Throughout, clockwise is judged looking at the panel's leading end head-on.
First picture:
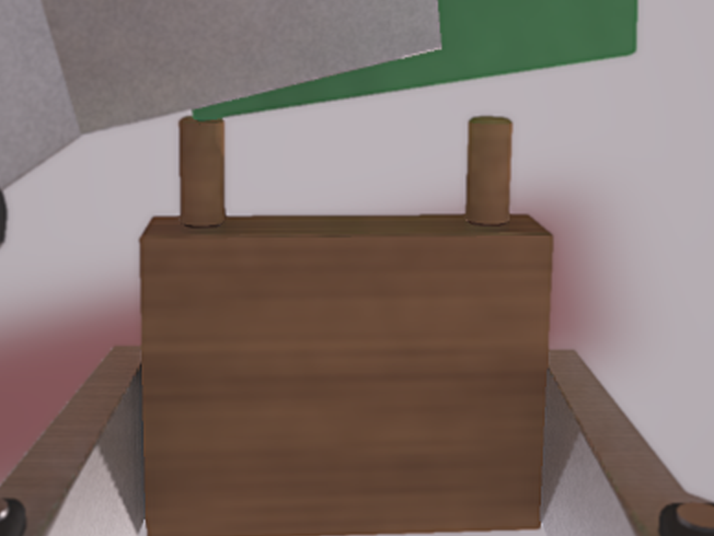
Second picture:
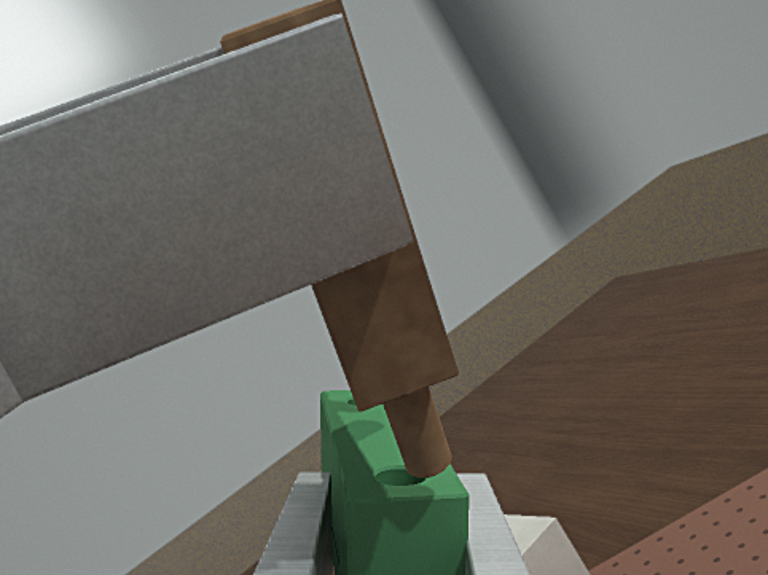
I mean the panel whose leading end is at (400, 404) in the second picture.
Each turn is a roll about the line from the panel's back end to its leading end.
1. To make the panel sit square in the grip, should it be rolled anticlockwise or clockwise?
Clockwise
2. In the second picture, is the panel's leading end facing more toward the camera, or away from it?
Away
